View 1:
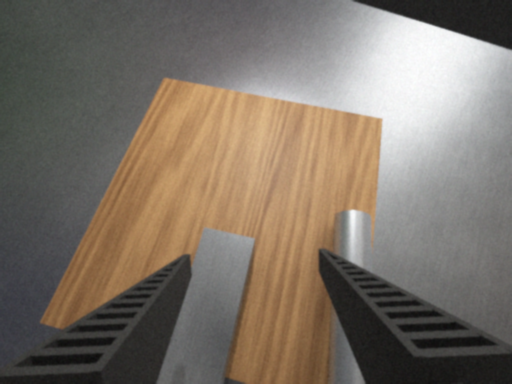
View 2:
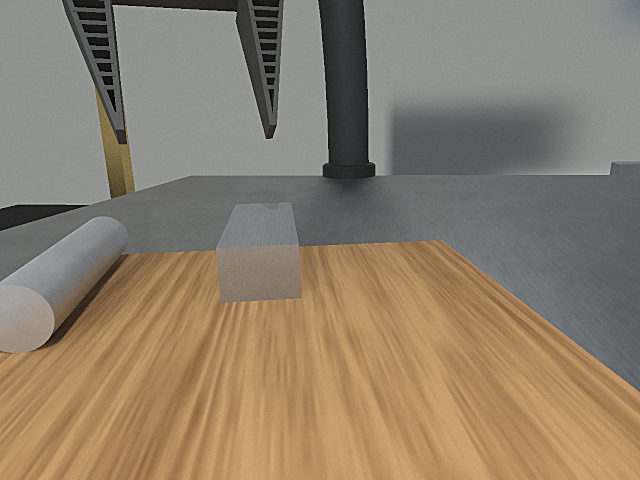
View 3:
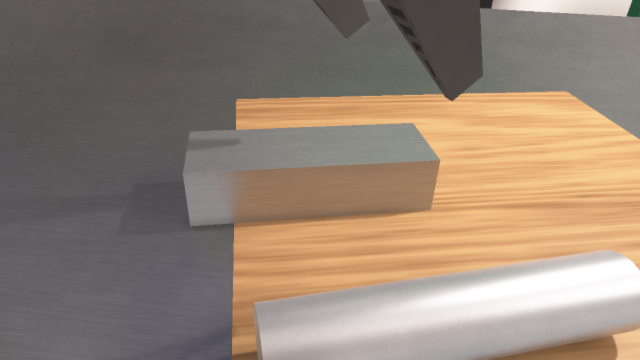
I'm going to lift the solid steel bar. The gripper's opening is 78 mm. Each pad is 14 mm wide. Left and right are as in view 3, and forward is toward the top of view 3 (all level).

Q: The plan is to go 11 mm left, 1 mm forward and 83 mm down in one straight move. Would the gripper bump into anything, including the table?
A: Yes.
